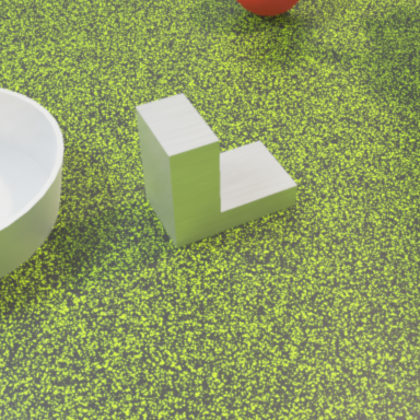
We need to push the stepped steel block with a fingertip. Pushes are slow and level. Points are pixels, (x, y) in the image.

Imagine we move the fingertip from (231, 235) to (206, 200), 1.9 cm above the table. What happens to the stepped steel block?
It slides along with almost no turn.
